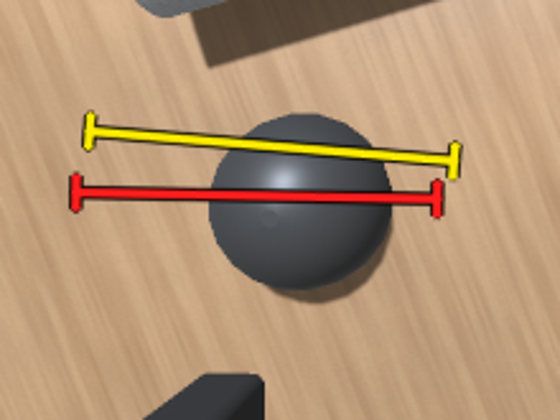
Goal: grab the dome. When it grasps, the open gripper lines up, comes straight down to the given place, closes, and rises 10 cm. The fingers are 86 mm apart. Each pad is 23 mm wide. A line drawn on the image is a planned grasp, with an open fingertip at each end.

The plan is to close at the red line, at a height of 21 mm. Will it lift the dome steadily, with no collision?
No
